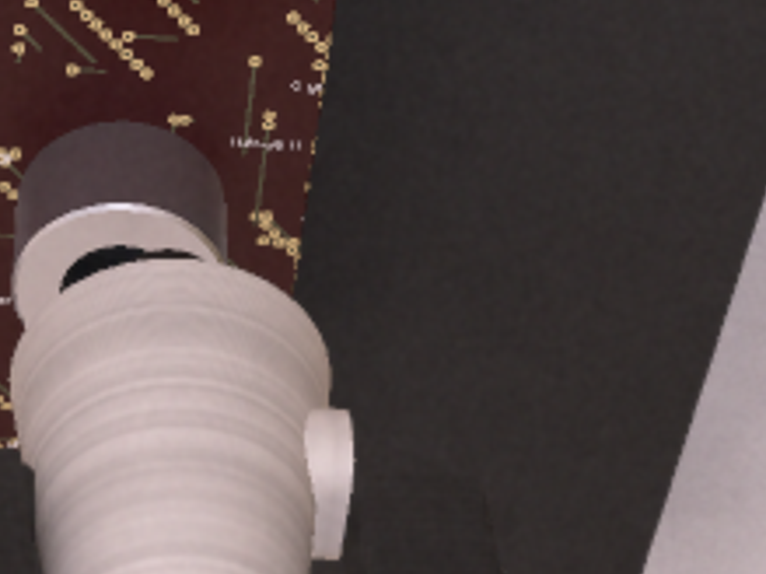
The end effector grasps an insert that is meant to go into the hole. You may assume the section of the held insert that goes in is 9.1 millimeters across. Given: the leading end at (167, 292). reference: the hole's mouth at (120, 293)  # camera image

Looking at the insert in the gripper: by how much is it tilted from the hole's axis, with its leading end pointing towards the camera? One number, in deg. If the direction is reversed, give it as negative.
-1
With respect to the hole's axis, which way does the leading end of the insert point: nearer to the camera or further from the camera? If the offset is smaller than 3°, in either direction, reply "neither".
neither
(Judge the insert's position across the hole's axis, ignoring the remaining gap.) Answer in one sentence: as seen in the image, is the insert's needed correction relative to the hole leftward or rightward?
Its needed correction is leftward.
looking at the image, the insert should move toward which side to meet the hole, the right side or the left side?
the left side
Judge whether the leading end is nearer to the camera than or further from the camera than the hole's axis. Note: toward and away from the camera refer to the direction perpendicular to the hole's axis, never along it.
nearer
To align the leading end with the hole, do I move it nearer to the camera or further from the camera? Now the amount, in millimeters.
9.4 mm further
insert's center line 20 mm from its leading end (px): (173, 467)
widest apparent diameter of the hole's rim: 121 px
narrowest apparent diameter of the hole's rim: 93 px
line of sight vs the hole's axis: 39°
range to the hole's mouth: 18.4 cm
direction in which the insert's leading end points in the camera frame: [-0.02, -0.66, 0.75]
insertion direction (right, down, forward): [-0.01, -0.67, 0.74]
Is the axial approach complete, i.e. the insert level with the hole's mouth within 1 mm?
no
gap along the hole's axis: 11.4 mm
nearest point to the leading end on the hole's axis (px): (120, 382)
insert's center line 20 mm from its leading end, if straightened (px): (170, 470)
